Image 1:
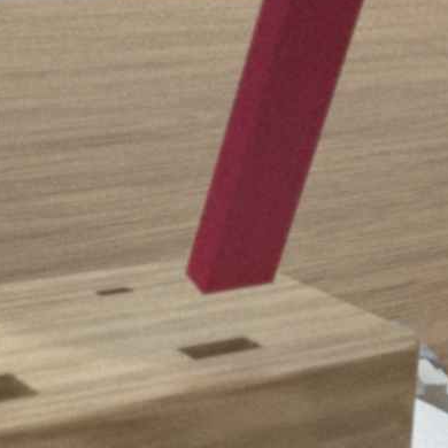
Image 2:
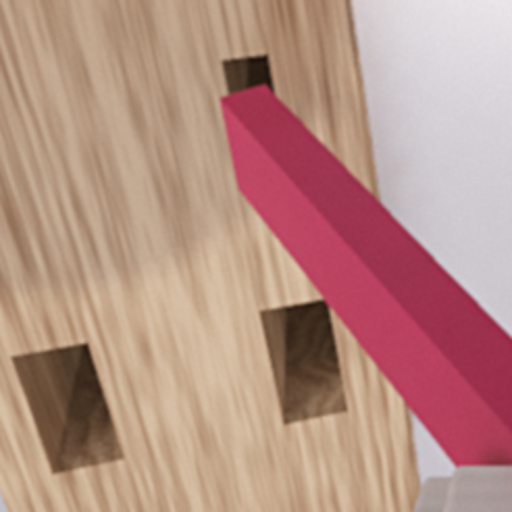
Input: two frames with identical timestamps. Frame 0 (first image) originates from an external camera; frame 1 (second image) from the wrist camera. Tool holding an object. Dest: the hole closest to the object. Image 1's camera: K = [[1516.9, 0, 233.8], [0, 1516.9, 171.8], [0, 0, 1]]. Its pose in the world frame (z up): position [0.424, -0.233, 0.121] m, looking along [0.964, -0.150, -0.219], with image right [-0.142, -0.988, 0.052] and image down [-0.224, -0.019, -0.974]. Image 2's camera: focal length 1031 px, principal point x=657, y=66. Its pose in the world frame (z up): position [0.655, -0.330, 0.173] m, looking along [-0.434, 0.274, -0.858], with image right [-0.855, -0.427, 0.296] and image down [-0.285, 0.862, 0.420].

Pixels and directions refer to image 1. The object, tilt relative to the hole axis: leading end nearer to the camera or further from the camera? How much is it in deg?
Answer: Further, 19°
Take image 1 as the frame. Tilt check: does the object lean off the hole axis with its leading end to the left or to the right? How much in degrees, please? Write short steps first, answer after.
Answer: Leading end at x=228, y=282
30 mm back along its center line: x=278, y=114
If it were straight, that would be at x=238, y=86
The difference has a component of 40.9 px to the right
At about 6.96 px/mm, that's 40.9 / 6.96 = 5.9 mm
Its back end leans asin(5.9 / 30) = 11° that way, so its leading end points to the left
Answer: Left, 11°
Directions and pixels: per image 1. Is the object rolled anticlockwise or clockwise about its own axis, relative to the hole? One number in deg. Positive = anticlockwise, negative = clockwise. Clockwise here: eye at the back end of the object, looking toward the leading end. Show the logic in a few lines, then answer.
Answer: Across its leading end, its midline runs from x=197, y=287 to x=257, y=277
Matched to the hole, that would run from x=197, y=287 to x=257, y=277
So it's rolled about 0°
Answer: 0
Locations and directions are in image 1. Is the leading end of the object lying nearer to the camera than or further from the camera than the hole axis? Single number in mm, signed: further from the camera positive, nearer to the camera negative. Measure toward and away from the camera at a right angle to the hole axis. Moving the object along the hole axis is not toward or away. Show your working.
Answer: Image 1: leading end at x=228, y=282, hole at x=220, y=348
Image 2: leading end at x=248, y=134, hole at x=253, y=101
Let g be the gap along the axis, d the offset away from image 1's camera, and s the offset to the right in image 1
s ≈ 0.6 mm
In image 1 it looks 9.9 mm out along the axis: 0.94 g + 0.33 d = 9.9
In image 2 it looks -0.2 mm across the axis (right is positive): -0.93 d + 0.37 s = -0.2
Solving: g = 10.4 mm, d = 0.5 mm
Answer: 0.5
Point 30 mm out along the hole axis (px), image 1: x=230, y=155
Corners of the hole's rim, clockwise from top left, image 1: x=174, y=348, x=244, y=336, x=265, y=347, x=195, y=360
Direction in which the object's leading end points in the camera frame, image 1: [-0.24, 0.83, 0.51]
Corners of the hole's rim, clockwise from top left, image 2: x=220, y=59, x=267, y=54, x=284, y=141, x=239, y=148
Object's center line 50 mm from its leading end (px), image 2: x=450, y=365
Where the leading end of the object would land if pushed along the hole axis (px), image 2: x=252, y=96
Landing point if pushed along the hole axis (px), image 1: x=224, y=347
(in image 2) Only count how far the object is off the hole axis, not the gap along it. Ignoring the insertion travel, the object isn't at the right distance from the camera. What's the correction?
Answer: Move it farther from the camera.
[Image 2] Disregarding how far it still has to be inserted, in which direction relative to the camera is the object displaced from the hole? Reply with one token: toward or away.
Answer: toward
